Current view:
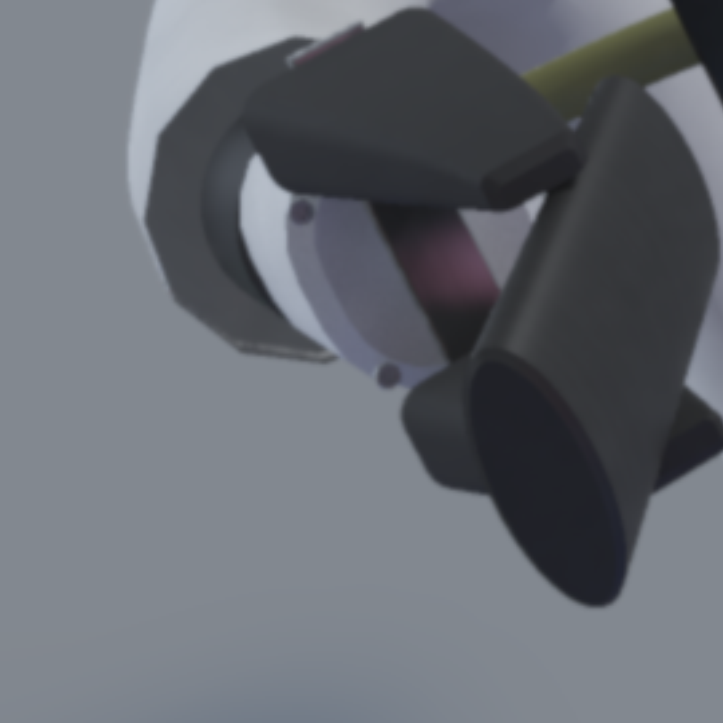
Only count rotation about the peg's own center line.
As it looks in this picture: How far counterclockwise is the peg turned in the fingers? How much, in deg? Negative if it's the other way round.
-7
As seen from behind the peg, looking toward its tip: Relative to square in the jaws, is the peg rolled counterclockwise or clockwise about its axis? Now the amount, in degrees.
7 deg counterclockwise
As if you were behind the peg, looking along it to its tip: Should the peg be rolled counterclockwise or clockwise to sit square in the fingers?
Clockwise
